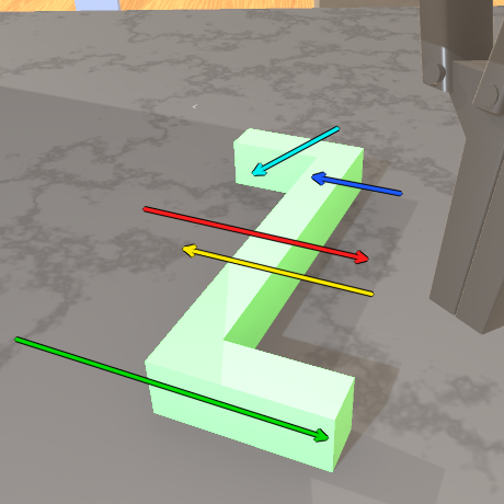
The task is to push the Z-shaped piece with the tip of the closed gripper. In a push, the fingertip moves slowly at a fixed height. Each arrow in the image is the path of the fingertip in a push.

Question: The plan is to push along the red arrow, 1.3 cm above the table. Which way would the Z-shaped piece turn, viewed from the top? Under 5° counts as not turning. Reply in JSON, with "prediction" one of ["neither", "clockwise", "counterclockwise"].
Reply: {"prediction": "clockwise"}
